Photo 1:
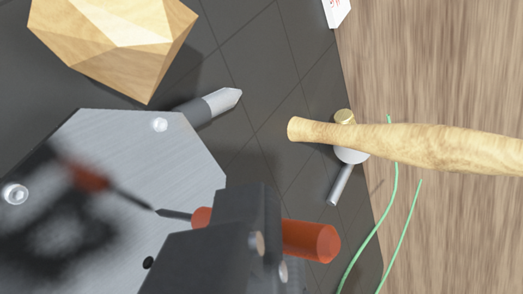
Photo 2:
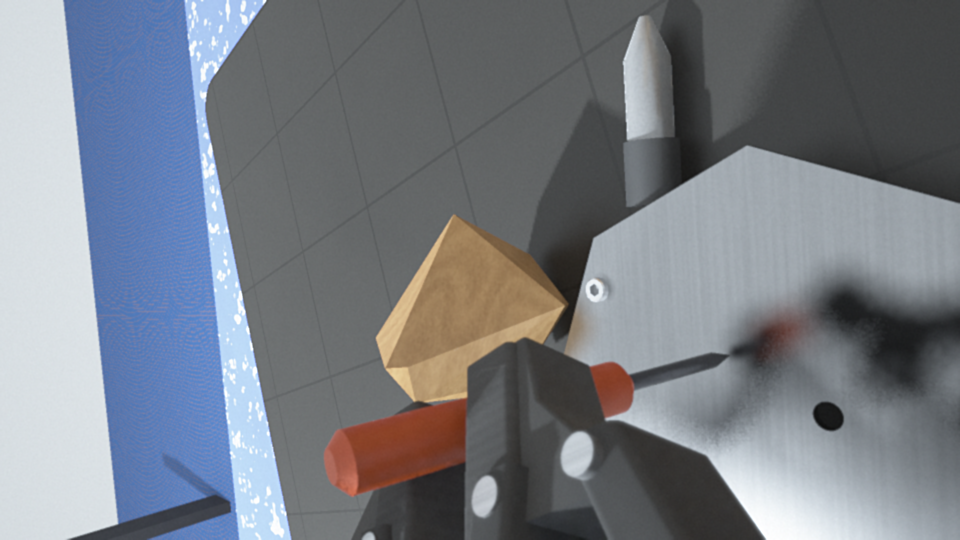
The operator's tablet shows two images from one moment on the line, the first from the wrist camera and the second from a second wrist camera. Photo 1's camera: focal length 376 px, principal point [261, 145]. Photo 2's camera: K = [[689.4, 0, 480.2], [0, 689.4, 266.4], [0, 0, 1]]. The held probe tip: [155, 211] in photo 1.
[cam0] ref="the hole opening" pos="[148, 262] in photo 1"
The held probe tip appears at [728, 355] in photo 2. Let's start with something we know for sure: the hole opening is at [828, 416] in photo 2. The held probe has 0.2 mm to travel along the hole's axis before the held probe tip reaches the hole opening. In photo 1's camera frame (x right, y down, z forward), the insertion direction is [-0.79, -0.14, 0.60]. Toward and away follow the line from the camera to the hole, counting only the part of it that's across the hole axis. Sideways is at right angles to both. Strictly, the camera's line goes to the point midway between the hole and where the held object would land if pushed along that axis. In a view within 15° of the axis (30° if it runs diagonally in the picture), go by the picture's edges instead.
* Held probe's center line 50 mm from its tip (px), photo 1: [249, 229]
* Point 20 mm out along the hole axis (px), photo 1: [183, 281]
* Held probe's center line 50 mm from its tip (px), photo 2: [508, 416]
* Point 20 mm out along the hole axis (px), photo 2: [774, 446]
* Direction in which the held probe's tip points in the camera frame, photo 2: [0.85, -0.12, 0.51]
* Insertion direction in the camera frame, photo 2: [0.74, -0.08, 0.67]
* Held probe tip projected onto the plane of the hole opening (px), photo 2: [729, 355]
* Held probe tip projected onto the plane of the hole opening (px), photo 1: [154, 211]
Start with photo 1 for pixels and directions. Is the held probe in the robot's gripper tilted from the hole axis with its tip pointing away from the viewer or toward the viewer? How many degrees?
Away, 10 degrees
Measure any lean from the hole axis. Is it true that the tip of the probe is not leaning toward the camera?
Yes
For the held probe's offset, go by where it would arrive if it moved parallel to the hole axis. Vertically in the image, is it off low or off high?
High
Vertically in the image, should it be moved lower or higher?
Lower
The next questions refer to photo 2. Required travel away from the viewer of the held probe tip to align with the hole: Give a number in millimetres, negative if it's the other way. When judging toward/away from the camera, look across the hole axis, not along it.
-11.3
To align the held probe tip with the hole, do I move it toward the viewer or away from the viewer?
Toward
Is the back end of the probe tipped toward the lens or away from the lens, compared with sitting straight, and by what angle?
Away from the lens, 11°
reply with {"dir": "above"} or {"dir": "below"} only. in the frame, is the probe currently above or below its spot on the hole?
{"dir": "above"}
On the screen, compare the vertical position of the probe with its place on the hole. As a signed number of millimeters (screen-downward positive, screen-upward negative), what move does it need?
+16.2 mm
